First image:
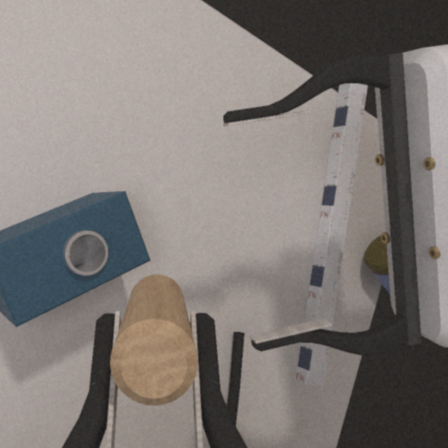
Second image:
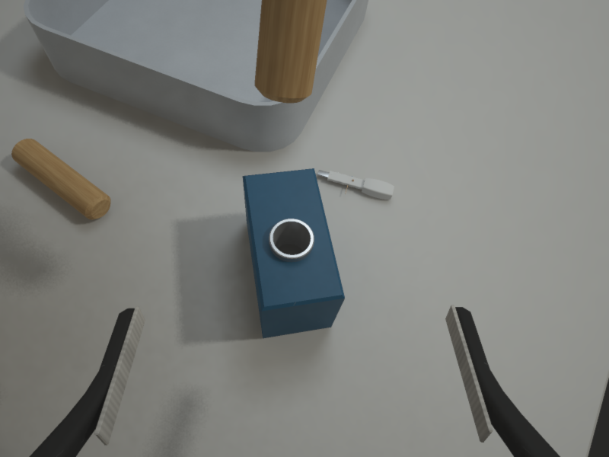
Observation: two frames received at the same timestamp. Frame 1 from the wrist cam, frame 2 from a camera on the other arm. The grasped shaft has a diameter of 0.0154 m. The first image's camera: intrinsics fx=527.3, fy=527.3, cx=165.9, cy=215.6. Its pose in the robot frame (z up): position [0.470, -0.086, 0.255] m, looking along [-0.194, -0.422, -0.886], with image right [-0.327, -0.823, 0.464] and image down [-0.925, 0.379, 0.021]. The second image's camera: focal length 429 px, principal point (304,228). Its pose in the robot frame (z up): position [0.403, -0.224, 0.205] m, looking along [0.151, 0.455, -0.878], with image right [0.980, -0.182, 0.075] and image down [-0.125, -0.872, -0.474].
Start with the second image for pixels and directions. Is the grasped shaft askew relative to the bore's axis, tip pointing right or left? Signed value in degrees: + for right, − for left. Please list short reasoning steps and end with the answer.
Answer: Tip at (282,95)
20 mm back along its center line: (292,14)
If it were straight, that would be at (285,30)
The difference has a component of 5.7 px right
At about 4.26 px/mm, that's 5.7 / 4.26 = 1.3 mm
Its rear end leans asin(1.3 / 20) = 4° that way, so its tip points left
Answer: -4

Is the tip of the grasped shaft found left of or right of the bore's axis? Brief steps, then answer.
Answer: Tip at (282,95), bore at (291,237)
Gap along the axis ≈ 72.4 mm
Pushed straight in, it lands at (277,225)
Its miss has a component of 15.5 px left
Scale that way ≈ 2.42 px/mm
Offset = 15.5 / 2.42 = 6.4 mm
Answer: Left

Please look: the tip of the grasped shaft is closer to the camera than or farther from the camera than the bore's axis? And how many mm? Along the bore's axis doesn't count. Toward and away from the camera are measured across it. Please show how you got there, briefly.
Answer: The second image: tip at (282,95), bore at (291,237)
The first image: tip at (156,300), bore at (87,253)
Let g be the gap along the axis, d the offset away from the second image's camera, and s the offset to the right in the second image
s ≈ -6.4 mm
In the second image it looks 37.7 mm out along the axis: 0.46 g + 0.89 d + 0.04 s = 37.7
In the first image it looks 22.5 mm out along the axis: 0.34 g - 0.85 d - 0.39 s = 22.5
Solving: g = 72.2 mm, d = 5.3 mm
Answer: Farther, 5.3 mm

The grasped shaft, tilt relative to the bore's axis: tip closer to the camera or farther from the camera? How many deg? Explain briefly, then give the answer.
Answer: If it were straight, the grasped shaft would be seen about 45° from end-on
It's seen about 72° from end-on
Its rear end leans 72 - 45 = 27° farther from the camera, so its tip points closer to the camera
Answer: Closer, 27°

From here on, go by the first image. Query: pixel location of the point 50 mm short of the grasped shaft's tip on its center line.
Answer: (154,348)

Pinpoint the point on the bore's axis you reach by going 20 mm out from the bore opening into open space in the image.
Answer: (105,257)

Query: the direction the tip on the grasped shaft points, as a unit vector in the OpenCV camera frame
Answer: [-0.01, -0.03, 1.00]

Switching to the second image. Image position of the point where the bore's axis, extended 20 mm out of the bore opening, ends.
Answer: (294,213)

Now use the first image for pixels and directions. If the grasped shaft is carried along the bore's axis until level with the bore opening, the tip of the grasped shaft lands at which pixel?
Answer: (77,271)
